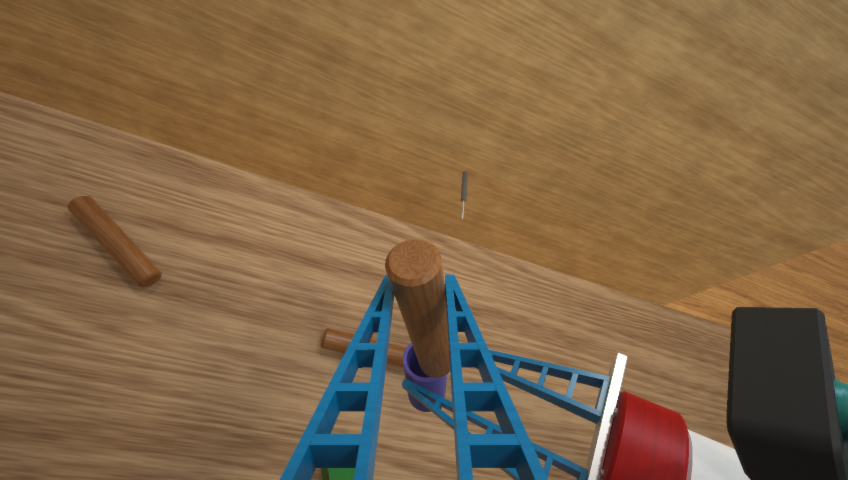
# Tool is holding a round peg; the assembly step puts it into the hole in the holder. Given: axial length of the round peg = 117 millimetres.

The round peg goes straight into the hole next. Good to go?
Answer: Not yet. Tilt the round peg's rear end 5.5° right and 2.1° to the far side, pivoting on its tip. Move the round peg 7.6 mm left and 4.4 mm to the far side. Then slide it straight in.
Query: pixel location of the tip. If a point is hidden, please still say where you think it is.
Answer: [437, 360]
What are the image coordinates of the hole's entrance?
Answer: [425, 358]
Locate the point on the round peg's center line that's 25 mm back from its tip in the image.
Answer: [433, 345]
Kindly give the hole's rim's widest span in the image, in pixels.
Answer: 38
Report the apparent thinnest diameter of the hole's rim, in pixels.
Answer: 36
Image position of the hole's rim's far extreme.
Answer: [425, 340]
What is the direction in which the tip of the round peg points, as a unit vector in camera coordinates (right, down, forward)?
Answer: [0.11, 0.60, 0.79]
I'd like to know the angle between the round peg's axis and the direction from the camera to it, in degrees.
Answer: 20.1
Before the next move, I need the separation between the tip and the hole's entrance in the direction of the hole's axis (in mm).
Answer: 7.6
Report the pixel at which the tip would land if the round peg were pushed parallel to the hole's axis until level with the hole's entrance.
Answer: [436, 365]
